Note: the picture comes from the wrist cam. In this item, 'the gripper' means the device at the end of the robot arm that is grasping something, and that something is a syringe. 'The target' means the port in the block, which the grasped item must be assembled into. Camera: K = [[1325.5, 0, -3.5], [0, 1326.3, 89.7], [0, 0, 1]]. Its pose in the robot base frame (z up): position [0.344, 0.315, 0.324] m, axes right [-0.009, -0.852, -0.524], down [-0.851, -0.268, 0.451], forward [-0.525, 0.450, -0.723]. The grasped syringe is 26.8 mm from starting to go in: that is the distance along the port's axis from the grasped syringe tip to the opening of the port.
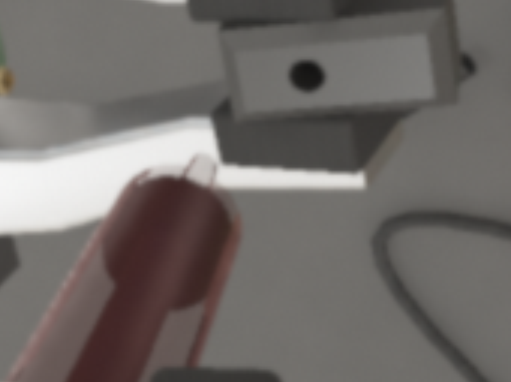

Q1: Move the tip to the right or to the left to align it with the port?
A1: Right
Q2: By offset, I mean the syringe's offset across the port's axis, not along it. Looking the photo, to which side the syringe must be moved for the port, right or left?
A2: Right
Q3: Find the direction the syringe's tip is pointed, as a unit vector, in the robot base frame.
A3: [-0.23, 0.23, -0.95]
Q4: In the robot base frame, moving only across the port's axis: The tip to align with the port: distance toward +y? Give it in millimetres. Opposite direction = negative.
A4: -7.5
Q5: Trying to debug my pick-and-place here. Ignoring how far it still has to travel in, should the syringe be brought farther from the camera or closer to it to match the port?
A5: Closer
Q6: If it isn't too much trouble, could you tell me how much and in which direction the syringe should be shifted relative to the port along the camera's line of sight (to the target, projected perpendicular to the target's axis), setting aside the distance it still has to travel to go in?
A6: 1.8 mm toward the camera
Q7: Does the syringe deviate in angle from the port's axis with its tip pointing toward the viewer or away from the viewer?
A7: Away
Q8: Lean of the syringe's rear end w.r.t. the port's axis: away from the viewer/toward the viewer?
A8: Toward
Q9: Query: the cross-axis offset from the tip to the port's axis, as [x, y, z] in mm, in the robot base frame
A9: [0.2, -7.5, -1.6]
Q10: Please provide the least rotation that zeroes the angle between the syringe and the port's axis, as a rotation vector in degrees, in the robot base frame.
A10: [-2, -8, -2]
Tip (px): x=203, y=166
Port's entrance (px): x=306, y=76
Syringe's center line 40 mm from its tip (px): x=126, y=331
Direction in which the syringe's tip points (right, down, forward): [0.30, -0.30, 0.91]
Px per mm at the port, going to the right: 8.1
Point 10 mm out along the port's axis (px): x=295, y=110
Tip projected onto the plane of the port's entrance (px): x=246, y=67
